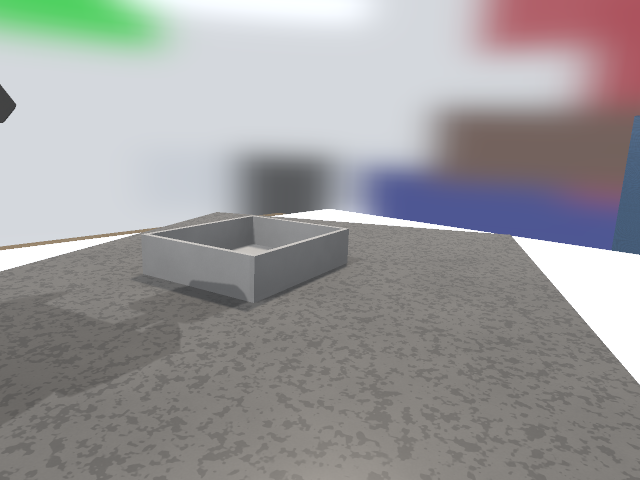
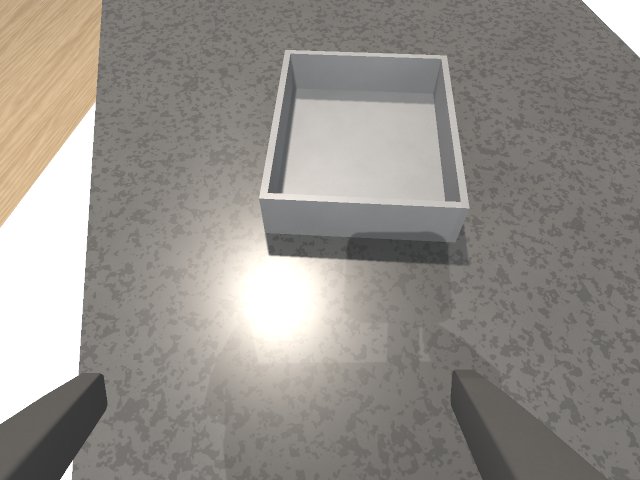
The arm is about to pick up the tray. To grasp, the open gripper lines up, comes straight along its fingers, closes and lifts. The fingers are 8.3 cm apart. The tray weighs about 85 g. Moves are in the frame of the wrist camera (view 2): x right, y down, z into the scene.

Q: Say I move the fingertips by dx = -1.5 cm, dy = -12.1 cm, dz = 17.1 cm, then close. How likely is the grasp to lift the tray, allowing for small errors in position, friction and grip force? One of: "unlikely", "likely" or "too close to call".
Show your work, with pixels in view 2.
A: Open fingertips: (210, 99) and (347, 98)
Their height above the table: 3.6 cm
Way in: clear.
Between the pads: nothing. They close 0.1 cm to the side of it.
Answer: unlikely

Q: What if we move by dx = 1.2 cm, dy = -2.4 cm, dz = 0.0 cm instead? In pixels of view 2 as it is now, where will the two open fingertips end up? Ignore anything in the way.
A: (153, 288) and (499, 285)

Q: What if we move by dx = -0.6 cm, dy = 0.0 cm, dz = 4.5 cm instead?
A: (147, 347) and (394, 344)

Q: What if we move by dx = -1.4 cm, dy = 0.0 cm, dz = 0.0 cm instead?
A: (47, 390) and (393, 387)
